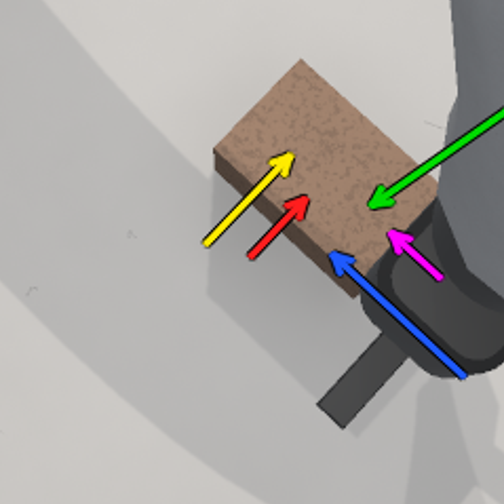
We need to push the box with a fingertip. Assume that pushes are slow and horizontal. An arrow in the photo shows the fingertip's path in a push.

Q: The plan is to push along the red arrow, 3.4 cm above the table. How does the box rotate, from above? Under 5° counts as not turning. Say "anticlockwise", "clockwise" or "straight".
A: straight
